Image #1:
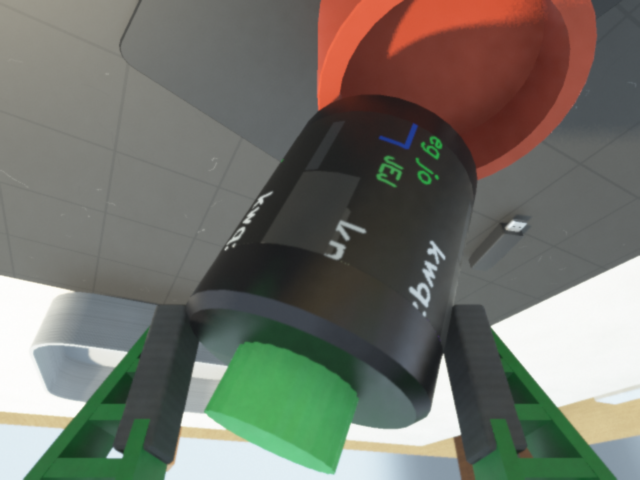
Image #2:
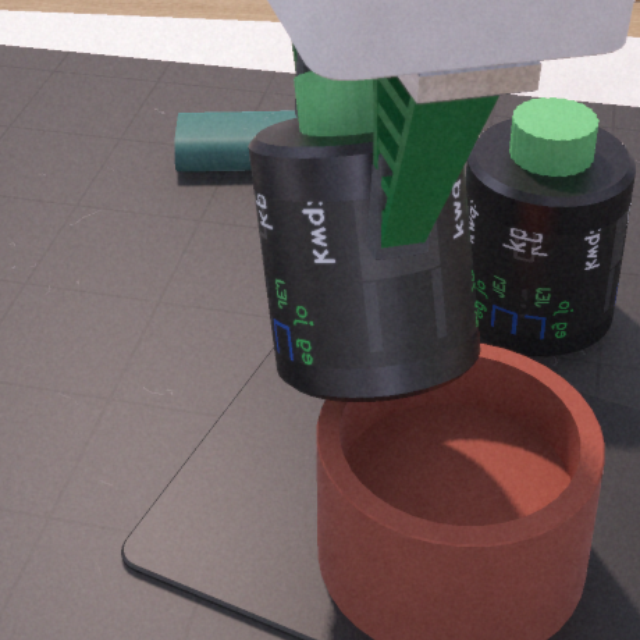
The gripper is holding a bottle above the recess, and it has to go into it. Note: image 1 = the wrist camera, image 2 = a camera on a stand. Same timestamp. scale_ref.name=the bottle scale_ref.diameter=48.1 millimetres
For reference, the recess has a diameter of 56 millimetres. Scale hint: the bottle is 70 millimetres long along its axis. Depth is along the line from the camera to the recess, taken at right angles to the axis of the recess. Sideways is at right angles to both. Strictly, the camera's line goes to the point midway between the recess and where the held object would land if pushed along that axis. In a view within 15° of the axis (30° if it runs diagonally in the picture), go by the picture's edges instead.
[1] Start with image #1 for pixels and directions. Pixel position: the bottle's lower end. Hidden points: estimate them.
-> (382, 173)
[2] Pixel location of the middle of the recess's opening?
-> (447, 100)
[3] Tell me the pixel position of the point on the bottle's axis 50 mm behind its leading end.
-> (312, 337)
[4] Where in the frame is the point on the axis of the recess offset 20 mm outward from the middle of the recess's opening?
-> (465, 151)
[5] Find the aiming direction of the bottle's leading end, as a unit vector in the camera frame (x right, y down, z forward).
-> [0.37, -0.74, 0.56]
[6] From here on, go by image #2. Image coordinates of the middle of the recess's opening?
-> (459, 433)
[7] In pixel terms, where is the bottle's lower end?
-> (378, 364)
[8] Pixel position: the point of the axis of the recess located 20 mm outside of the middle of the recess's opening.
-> (463, 369)
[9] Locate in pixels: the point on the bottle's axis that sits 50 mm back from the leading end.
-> (356, 159)
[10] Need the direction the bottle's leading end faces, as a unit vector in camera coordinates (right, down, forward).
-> [0.12, 0.97, 0.22]
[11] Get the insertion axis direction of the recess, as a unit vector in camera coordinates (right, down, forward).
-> [0.02, 0.83, 0.56]
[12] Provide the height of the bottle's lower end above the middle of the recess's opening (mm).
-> 11.4 mm
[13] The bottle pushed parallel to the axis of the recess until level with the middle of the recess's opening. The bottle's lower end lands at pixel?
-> (377, 400)
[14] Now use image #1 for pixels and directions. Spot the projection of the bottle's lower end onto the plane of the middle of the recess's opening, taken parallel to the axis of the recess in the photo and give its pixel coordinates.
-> (379, 145)
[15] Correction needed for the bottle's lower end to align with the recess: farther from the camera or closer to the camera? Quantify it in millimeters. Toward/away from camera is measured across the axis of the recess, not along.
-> Closer, 8.0 mm
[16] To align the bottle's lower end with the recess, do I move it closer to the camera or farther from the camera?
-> Closer
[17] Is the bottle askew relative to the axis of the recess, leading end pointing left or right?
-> Right
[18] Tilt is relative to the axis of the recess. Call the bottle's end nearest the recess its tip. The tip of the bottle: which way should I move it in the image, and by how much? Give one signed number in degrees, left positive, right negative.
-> 20°
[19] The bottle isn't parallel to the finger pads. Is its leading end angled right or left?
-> Right
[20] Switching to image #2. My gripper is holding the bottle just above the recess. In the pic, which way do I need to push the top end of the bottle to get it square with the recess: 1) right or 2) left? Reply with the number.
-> 1
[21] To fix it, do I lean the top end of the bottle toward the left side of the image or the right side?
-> Right side
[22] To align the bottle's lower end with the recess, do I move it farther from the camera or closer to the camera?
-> Closer
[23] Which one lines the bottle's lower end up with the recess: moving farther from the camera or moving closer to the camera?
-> Closer
